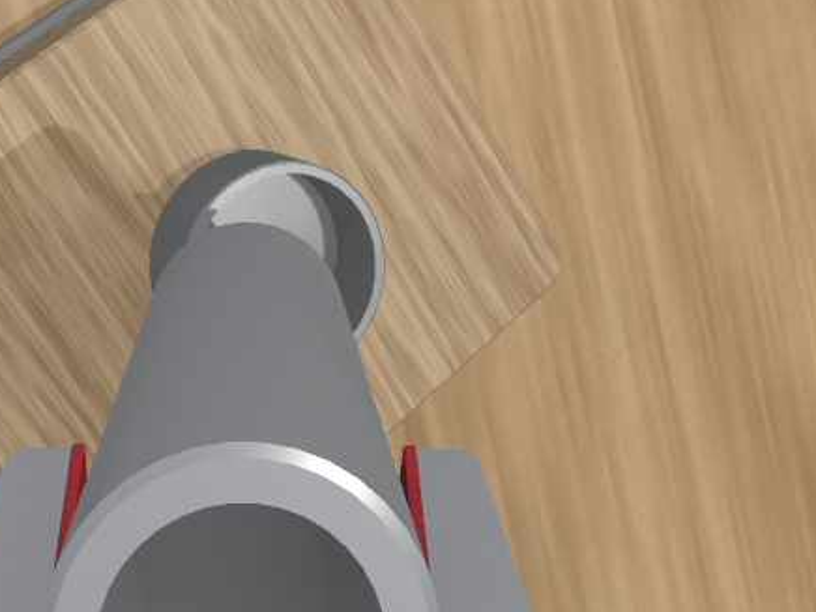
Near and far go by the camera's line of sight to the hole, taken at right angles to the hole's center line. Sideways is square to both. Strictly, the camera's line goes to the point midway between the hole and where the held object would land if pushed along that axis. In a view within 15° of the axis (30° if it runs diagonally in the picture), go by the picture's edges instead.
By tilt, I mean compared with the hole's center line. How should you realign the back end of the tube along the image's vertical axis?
Tilt it up

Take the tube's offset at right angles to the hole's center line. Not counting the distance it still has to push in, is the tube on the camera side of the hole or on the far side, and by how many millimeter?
On the camera side, 7.3 mm.

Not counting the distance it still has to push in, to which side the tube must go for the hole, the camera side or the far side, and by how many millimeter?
To the far side, 7.3 mm.

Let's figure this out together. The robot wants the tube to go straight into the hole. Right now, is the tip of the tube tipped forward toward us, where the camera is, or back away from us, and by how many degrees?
Back away from us, 20 degrees.

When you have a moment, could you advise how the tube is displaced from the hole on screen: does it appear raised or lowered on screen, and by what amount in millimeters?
Lowered, 8.3 mm

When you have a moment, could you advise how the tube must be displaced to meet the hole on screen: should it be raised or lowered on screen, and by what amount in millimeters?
Raised, 8.3 mm

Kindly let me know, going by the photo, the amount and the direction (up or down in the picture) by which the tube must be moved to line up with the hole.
Up, 8.3 mm
